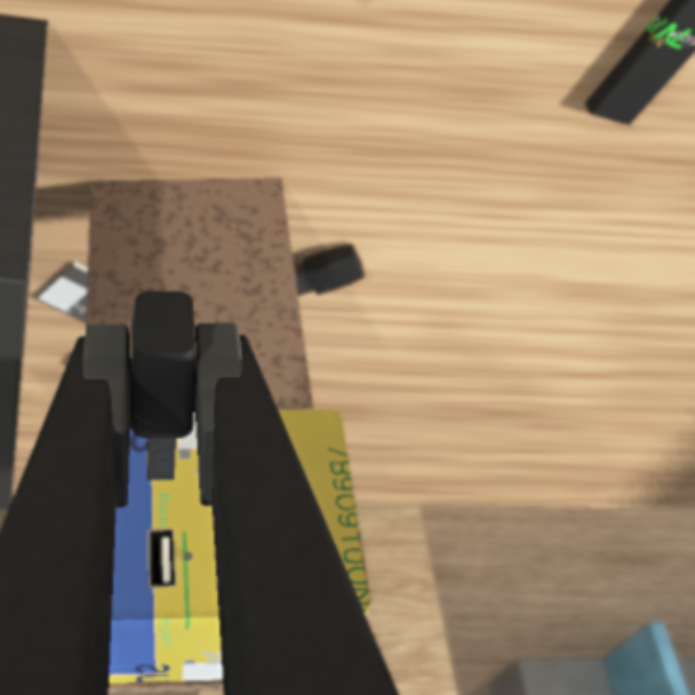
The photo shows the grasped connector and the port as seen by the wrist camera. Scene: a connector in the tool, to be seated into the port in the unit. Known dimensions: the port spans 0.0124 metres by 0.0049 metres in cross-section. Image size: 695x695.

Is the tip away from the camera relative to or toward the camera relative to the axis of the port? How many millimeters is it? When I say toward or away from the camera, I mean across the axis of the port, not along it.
Toward, 1.6 mm
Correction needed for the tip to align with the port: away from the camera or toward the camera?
Away
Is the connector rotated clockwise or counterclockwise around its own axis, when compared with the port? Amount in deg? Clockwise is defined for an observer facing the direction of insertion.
Clockwise, 1°
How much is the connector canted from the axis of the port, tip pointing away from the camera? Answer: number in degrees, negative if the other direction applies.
-6
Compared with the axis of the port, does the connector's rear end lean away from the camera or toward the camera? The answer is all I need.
Away
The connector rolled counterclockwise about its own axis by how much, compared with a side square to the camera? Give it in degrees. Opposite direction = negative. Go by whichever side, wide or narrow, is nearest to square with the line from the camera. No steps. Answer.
+2
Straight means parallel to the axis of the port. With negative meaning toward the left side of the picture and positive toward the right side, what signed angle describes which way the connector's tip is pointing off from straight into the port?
-2°
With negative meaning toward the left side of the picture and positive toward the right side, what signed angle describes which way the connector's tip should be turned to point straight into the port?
+2°
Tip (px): (160, 451)
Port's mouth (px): (161, 557)
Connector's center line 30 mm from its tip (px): (164, 323)
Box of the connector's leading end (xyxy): [147, 424, 174, 481]
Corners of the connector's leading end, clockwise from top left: (147, 424), (173, 424), (174, 481), (147, 481)
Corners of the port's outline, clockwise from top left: (149, 530), (172, 529), (174, 585), (150, 586)
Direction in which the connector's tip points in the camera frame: [-0.04, 0.68, 0.73]
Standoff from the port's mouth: 43.7 mm
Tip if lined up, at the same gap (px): (159, 443)
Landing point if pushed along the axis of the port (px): (162, 564)
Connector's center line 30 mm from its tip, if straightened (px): (158, 341)
